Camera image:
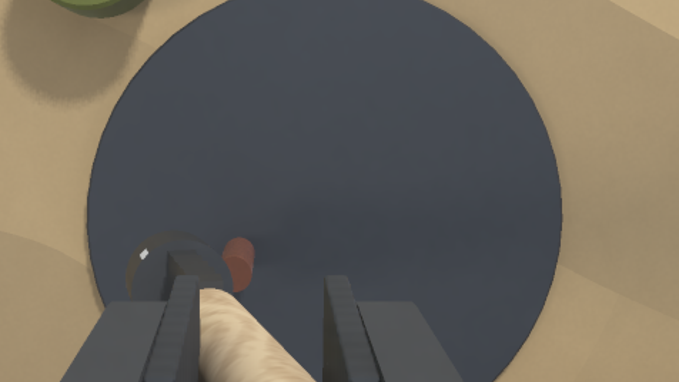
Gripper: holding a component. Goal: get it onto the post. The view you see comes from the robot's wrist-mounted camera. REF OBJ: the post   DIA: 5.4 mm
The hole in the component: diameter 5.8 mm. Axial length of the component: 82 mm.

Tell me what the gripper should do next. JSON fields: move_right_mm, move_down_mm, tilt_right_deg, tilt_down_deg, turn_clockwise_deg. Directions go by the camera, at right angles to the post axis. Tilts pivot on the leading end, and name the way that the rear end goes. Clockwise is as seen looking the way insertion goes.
{"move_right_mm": 8.9, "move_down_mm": -0.2, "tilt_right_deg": -12, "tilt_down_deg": 0, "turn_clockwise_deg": 0}
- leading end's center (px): [173, 277]
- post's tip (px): [233, 274]
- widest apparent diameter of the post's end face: 36 px
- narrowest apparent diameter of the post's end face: 35 px
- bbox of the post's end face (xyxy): [215, 256, 251, 292]
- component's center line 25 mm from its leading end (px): [195, 307]
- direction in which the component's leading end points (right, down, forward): [-0.19, -0.14, 0.97]
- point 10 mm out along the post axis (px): [231, 284]
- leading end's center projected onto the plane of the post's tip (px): [174, 275]
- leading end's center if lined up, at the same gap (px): [233, 276]
